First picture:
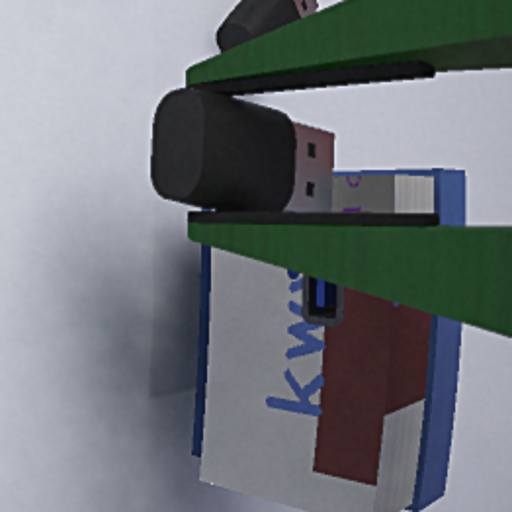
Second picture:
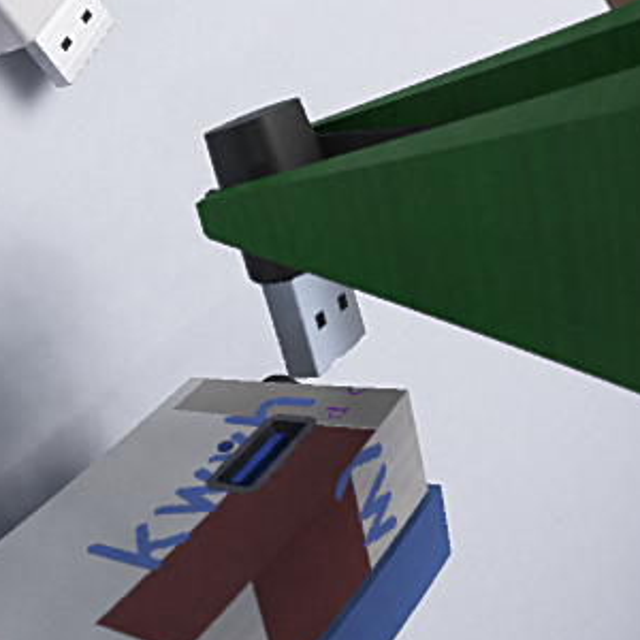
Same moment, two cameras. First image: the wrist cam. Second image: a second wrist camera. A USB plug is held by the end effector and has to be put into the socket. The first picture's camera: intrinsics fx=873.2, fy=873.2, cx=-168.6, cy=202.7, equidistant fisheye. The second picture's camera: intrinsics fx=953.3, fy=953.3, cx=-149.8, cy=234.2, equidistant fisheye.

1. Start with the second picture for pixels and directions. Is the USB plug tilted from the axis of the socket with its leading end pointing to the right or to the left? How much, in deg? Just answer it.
0°

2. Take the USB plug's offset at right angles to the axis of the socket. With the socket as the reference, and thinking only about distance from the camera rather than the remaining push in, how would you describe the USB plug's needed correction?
Closer to the camera

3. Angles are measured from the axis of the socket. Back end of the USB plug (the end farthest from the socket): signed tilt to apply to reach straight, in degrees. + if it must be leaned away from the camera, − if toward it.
-8°
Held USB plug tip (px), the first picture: (321, 175)
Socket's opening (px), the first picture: (323, 274)
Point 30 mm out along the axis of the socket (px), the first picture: (199, 288)
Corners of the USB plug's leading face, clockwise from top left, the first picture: (311, 134), (335, 132), (332, 218), (307, 218)
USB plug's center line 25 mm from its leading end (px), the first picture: (204, 149)
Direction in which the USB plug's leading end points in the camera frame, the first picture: [0.92, 0.11, 0.37]
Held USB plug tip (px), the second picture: (329, 357)
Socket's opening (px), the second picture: (262, 452)
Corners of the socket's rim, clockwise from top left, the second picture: (273, 419), (308, 423), (249, 488), (213, 482)
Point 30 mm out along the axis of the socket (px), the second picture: (183, 207)
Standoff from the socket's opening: 4.0 mm
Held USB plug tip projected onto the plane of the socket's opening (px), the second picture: (336, 386)
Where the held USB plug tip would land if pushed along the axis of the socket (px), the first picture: (335, 176)

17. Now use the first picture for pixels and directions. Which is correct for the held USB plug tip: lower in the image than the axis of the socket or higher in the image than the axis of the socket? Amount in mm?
Higher, 14.1 mm

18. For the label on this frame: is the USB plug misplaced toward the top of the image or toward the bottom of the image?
Top
